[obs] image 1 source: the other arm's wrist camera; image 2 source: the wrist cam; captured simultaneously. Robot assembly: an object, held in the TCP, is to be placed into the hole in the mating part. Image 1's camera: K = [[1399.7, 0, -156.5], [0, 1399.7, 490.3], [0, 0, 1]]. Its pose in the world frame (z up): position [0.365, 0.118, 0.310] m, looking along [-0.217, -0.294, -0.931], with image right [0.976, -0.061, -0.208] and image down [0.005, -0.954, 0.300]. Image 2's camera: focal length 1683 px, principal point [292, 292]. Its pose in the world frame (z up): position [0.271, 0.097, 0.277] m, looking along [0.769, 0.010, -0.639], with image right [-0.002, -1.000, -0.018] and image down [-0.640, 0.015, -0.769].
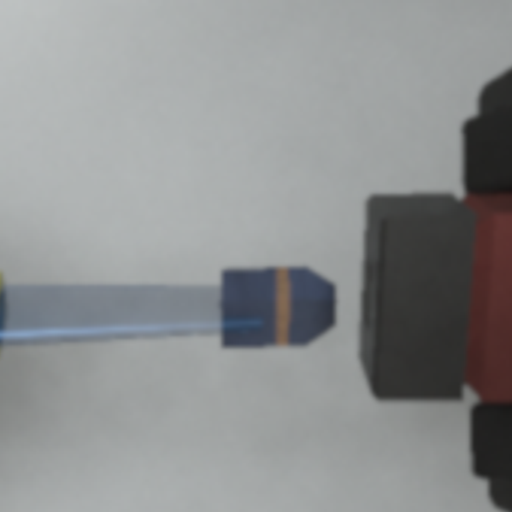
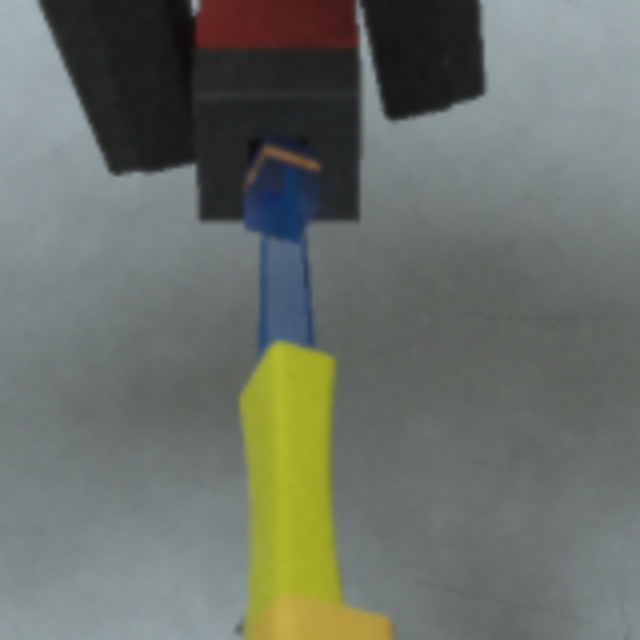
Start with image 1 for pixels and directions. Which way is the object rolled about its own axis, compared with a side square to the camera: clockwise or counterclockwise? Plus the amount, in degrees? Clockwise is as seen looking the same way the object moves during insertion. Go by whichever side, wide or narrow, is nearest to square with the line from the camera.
clockwise, 35 deg
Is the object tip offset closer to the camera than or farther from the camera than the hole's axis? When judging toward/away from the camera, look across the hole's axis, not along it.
closer
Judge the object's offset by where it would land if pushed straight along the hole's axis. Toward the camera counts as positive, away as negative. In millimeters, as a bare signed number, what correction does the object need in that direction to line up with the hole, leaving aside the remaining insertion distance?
-3
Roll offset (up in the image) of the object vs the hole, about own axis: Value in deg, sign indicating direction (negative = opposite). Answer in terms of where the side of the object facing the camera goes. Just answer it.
-24
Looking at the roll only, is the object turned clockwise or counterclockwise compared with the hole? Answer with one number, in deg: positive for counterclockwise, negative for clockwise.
-24
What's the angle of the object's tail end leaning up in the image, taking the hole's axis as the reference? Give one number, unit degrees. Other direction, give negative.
-1
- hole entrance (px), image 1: [368, 293]
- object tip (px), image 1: [335, 305]
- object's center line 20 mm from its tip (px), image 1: [63, 313]
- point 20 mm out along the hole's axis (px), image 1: [99, 297]
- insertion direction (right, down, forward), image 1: [0.96, 0.02, -0.27]
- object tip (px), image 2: [280, 148]
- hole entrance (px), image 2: [278, 161]
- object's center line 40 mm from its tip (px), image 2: [291, 562]
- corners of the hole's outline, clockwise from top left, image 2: [246, 137], [308, 137], [308, 185], [248, 185]
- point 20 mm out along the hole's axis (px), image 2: [277, 337]
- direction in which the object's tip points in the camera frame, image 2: [-0.02, -0.68, 0.73]
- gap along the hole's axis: 2 mm
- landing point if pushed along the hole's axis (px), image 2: [280, 128]
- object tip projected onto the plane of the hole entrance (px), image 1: [371, 304]
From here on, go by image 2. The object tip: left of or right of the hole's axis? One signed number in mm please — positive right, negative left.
0
